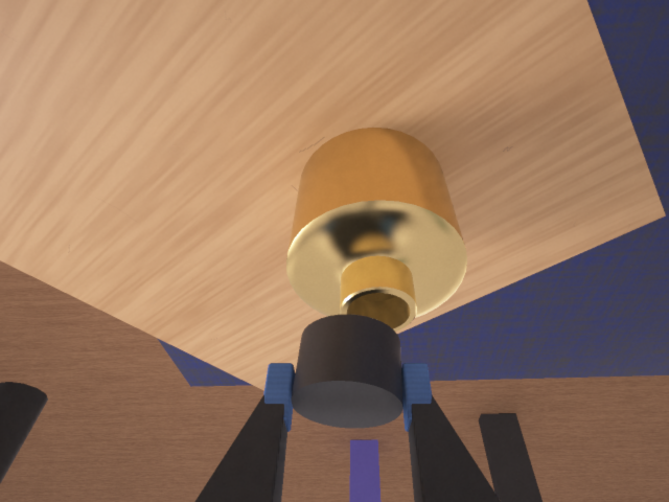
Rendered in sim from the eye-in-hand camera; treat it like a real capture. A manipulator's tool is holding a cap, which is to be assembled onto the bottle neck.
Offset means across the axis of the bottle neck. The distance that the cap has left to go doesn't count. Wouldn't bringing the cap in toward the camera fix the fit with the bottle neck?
No

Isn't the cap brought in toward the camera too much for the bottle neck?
Yes

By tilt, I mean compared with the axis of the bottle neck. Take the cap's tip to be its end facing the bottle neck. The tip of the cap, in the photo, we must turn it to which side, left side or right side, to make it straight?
left

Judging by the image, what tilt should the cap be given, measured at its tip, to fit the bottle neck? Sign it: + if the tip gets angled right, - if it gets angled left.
-3.0°

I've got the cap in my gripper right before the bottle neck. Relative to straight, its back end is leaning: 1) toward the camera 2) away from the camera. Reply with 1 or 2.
2

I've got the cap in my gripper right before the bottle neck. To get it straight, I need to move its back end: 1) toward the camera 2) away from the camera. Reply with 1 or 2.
1
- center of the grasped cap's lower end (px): (350, 342)
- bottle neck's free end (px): (378, 313)
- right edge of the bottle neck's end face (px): (415, 312)
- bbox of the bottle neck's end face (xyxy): [341, 289, 415, 334]
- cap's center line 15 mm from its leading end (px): (347, 384)
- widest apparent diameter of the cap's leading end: 99 px
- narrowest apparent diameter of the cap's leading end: 53 px
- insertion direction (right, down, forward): [0.01, -0.69, 0.73]
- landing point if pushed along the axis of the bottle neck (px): (350, 308)
